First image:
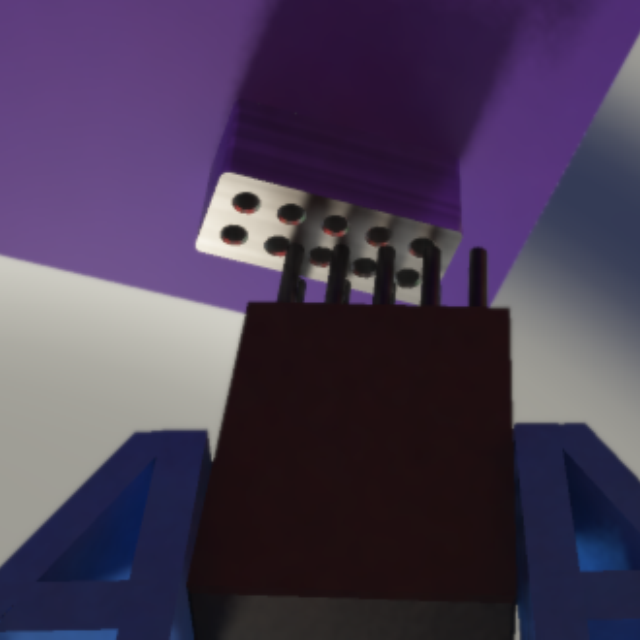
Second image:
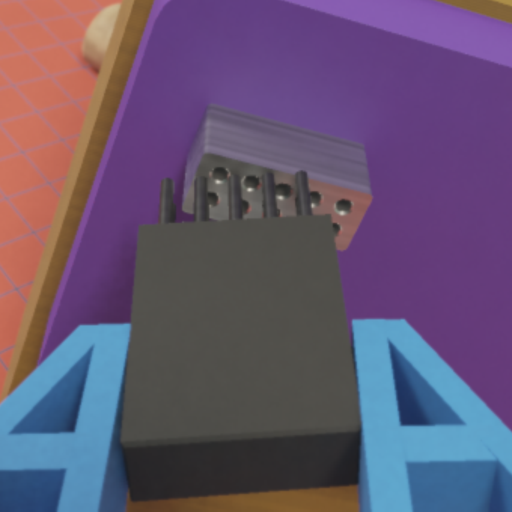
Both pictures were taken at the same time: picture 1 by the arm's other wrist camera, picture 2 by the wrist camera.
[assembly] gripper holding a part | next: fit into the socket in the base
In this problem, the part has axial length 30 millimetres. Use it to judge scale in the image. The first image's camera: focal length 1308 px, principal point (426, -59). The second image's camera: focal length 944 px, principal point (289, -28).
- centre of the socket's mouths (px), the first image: (328, 241)
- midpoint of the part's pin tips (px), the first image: (387, 268)
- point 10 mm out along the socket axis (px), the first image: (320, 345)
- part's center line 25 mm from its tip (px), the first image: (360, 559)
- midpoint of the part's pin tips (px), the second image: (235, 191)
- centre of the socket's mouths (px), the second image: (277, 203)
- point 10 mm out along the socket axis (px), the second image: (279, 273)
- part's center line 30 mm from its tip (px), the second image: (244, 465)
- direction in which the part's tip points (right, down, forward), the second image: [-0.07, -0.52, 0.85]
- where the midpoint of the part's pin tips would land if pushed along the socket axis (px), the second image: (235, 187)
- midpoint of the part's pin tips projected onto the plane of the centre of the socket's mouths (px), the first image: (387, 263)
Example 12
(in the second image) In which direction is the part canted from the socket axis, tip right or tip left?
left
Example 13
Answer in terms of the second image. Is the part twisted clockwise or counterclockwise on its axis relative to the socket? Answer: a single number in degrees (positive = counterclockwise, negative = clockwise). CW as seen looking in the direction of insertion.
20.1
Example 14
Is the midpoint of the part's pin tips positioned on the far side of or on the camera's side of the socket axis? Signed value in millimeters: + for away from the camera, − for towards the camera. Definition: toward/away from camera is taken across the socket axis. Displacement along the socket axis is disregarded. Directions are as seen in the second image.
-2.2
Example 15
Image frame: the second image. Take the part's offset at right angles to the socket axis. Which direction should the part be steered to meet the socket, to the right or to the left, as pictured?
It should be steered to the right.
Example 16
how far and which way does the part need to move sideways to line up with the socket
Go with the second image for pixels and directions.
4.5 mm right
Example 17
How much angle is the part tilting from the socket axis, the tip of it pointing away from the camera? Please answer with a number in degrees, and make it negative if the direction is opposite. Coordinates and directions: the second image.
-3.2
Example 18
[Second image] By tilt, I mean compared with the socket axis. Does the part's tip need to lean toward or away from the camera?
It needs to lean away from the camera.
